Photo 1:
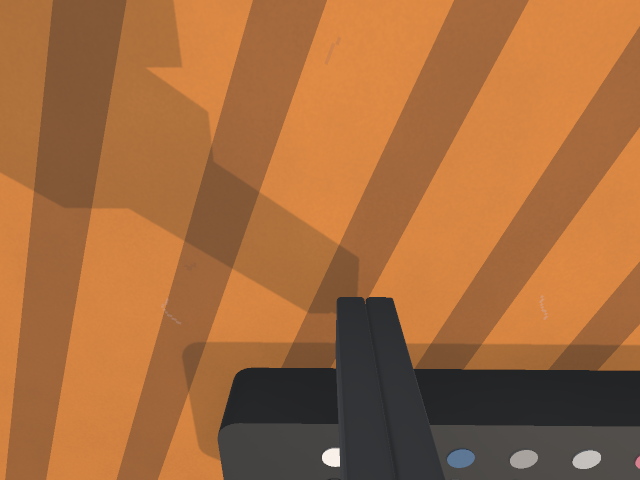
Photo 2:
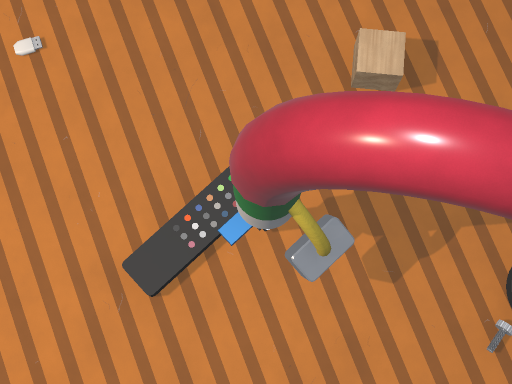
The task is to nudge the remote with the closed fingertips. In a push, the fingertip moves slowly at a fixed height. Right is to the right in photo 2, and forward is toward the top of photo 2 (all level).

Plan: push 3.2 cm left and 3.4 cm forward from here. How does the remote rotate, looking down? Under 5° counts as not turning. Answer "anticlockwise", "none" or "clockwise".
anticlockwise
